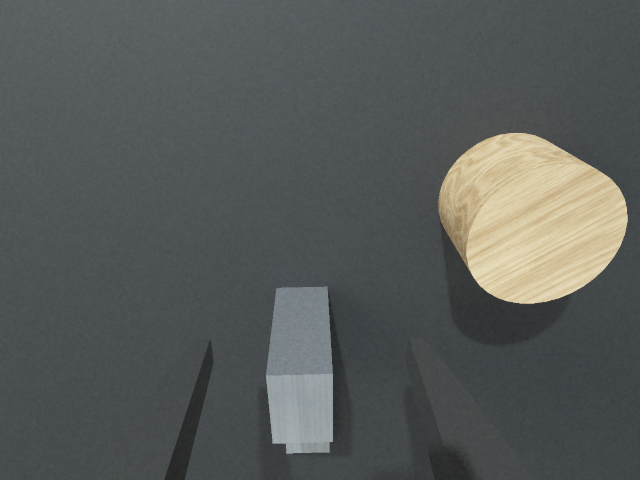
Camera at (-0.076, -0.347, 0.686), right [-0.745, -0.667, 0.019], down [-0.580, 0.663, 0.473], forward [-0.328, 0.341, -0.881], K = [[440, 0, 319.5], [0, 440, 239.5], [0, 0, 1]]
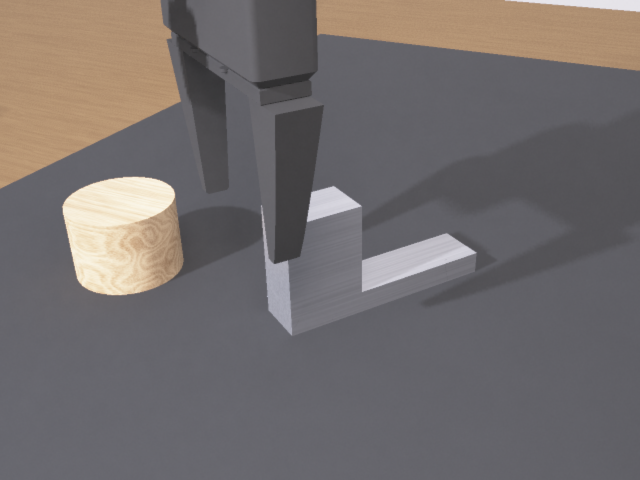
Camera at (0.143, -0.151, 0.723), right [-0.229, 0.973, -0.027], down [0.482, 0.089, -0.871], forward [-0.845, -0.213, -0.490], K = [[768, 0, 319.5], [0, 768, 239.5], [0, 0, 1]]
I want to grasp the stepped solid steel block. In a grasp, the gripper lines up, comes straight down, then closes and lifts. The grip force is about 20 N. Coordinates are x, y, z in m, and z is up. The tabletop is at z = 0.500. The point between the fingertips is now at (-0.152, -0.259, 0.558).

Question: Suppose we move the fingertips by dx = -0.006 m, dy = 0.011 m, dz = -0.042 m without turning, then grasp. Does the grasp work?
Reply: Yes

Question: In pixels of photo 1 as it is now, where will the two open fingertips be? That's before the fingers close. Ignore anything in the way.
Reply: (225, 308) and (380, 307)

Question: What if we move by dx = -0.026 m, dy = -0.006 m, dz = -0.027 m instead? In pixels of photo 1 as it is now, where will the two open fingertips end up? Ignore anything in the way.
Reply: (279, 329) and (444, 328)

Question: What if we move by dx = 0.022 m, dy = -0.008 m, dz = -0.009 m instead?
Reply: (180, 291) and (377, 290)
